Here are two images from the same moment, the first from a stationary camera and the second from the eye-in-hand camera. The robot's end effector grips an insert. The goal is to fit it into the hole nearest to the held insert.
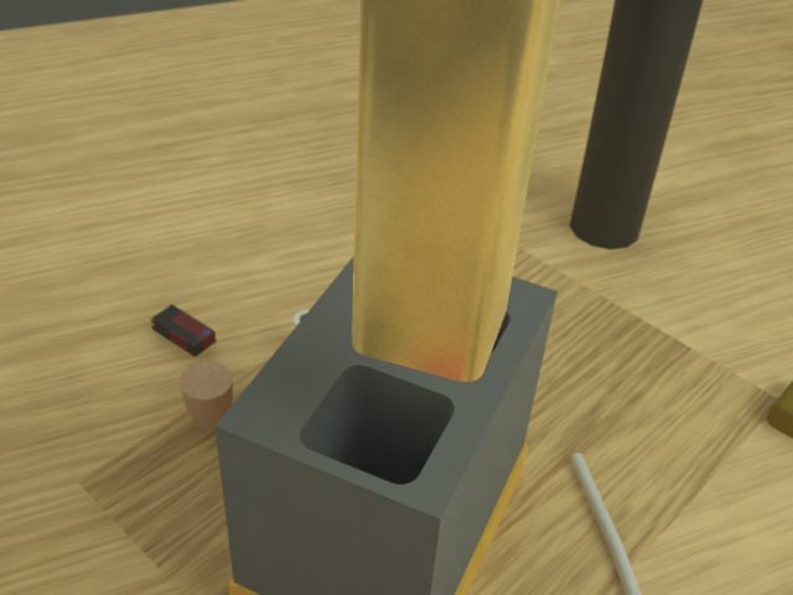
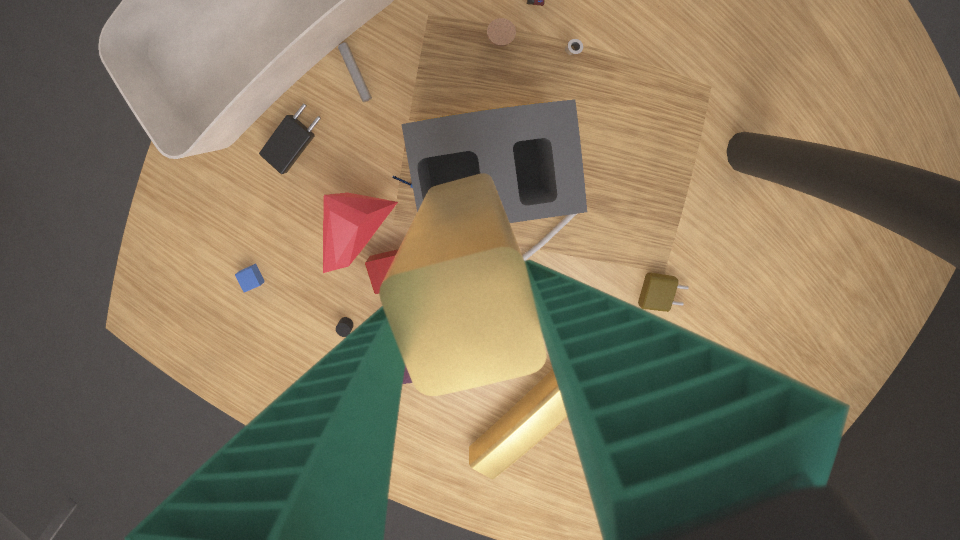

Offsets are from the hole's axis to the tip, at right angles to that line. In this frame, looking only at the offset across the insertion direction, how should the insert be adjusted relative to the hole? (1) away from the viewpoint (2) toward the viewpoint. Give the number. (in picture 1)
2
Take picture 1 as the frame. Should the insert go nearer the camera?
Yes
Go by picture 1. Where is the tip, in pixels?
(431, 323)
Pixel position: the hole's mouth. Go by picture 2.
(451, 184)
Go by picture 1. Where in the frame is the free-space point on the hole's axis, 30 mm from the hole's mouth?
(382, 355)
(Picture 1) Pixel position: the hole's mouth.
(378, 421)
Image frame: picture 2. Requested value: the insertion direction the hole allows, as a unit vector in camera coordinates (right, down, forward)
[-0.03, -0.34, 0.94]
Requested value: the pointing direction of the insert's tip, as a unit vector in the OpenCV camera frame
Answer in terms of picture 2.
[-0.03, -0.34, 0.94]
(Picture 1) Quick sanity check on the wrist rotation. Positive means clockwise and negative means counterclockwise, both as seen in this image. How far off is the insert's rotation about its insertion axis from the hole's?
-6°
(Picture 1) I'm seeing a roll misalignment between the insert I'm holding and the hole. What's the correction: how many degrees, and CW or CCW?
6° CW
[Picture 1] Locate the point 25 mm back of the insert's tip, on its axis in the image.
(437, 258)
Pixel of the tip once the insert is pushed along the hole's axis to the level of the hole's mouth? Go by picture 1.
(421, 415)
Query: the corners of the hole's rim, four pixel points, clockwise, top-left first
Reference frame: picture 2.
(415, 159), (476, 149), (485, 209), (426, 218)
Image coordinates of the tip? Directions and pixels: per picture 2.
(466, 211)
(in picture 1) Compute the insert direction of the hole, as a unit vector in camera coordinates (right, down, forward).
[-0.05, 0.75, 0.66]
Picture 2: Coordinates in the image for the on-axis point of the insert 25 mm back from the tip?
(466, 221)
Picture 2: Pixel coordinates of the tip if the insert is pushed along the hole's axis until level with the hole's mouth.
(466, 199)
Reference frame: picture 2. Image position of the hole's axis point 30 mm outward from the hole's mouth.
(449, 191)
